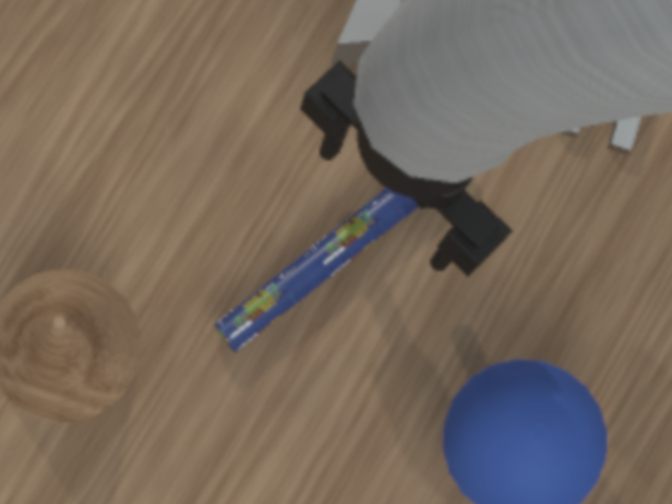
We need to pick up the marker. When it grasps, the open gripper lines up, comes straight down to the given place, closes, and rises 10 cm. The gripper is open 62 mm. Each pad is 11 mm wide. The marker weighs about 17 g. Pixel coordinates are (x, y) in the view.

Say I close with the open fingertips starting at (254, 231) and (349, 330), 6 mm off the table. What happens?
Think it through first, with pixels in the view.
Way in: clear.
The fingers overlap it by 10 mm from their tips.
Width at the pads: 15 mm
Once gripped, the pads press on it head-on.
Weight: about 17 g
Center of mass: (344, 243), 26 mm horizontally from the middle of where it's gripped
The pads can hold that.
Answer: It's held firmly, and lifts cleanly.
